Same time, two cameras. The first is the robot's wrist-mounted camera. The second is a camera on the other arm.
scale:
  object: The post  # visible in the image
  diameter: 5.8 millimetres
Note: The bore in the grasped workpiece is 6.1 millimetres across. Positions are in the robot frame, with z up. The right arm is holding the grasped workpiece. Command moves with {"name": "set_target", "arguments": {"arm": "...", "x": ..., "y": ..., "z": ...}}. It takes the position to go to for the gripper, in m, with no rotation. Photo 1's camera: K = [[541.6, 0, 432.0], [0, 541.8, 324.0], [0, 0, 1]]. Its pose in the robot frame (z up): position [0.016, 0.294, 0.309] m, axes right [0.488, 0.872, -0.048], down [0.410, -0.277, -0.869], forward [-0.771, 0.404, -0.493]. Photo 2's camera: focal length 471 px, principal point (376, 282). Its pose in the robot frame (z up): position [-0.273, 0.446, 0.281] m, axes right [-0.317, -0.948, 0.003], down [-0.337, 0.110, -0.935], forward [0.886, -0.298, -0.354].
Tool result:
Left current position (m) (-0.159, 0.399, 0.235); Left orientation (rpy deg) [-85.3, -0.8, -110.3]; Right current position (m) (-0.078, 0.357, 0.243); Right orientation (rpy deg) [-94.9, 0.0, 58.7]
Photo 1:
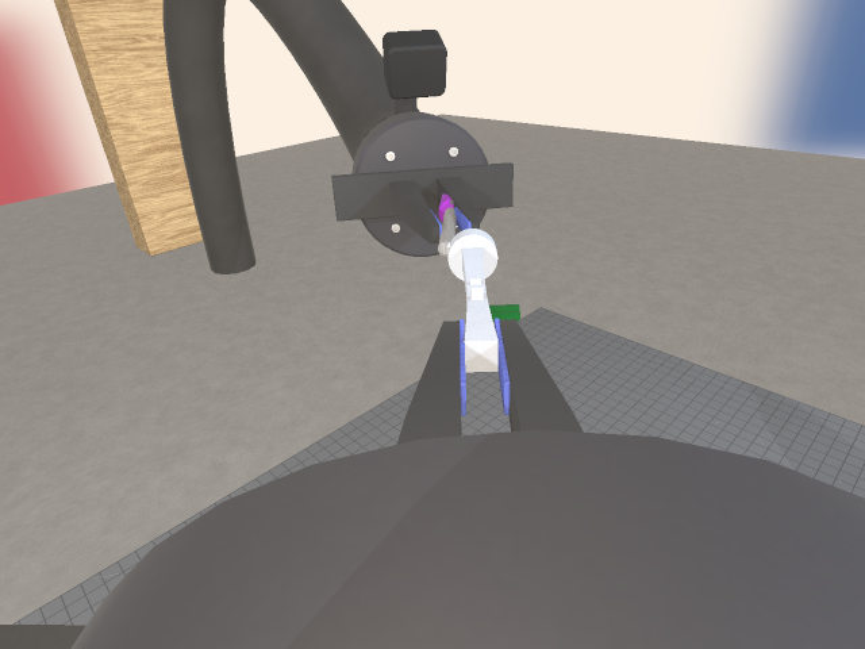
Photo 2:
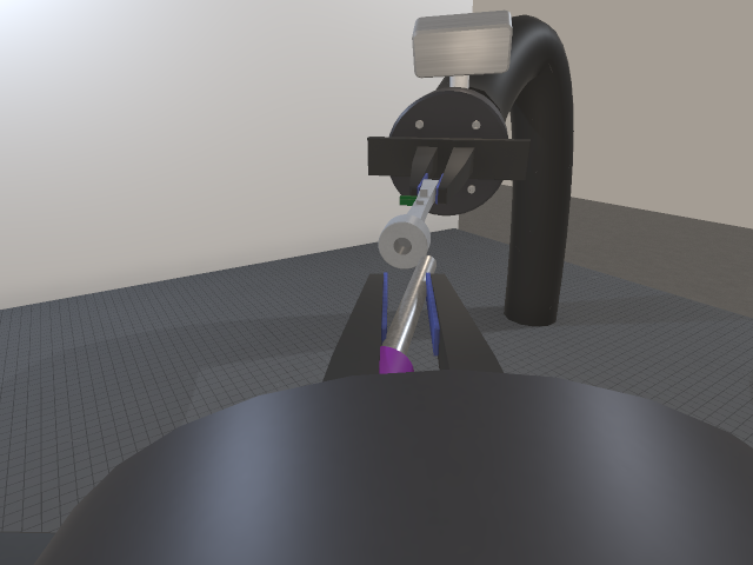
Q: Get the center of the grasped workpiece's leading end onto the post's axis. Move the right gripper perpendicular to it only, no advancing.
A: {"name": "set_target", "arguments": {"arm": "right", "x": -0.083, "y": 0.349, "z": 0.241}}
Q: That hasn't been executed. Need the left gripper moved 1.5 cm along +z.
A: {"name": "set_target", "arguments": {"arm": "left", "x": -0.159, "y": 0.399, "z": 0.250}}
